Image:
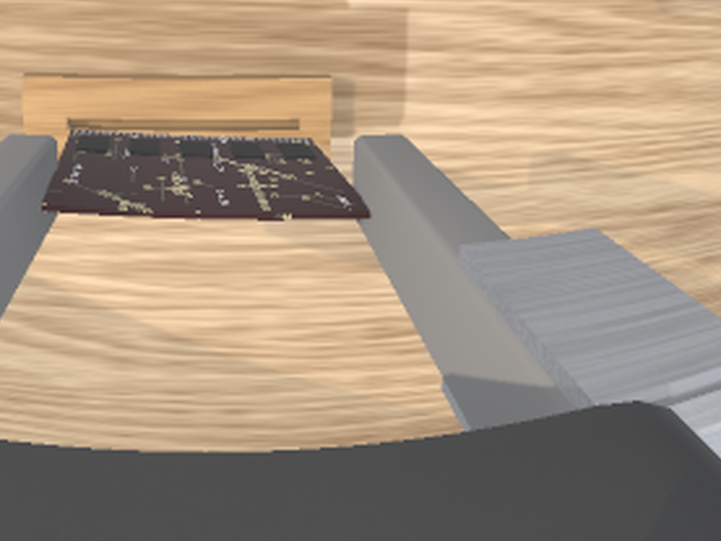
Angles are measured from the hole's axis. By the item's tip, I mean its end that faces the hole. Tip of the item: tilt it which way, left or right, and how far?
5° to the right
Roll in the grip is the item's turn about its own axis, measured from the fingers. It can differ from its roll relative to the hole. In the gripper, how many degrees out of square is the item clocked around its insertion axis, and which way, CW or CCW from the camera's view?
3° CW
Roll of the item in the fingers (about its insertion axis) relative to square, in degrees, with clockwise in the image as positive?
3°
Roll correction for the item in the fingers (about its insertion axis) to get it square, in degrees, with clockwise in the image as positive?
-3°
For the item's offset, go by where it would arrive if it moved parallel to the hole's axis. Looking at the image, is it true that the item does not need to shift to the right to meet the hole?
Yes
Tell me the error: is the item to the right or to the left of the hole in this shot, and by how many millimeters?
To the right, 3.2 millimeters
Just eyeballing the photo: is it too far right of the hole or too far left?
It's too far right.
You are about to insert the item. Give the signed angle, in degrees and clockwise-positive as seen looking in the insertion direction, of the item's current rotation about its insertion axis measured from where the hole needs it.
+3°
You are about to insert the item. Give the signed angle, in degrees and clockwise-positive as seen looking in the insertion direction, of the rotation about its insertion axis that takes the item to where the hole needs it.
-3°
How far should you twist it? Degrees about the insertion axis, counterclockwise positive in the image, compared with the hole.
+3
